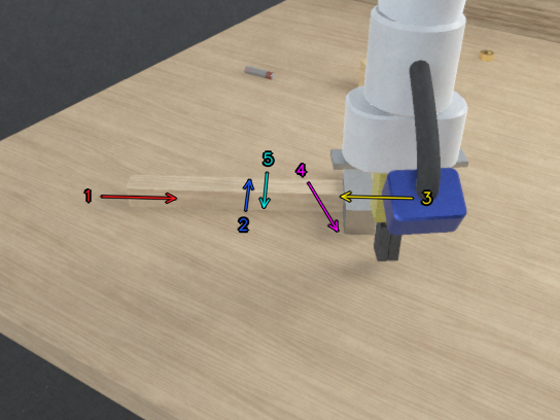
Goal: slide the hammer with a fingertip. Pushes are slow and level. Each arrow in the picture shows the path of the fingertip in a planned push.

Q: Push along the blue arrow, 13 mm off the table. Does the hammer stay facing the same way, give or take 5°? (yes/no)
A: no
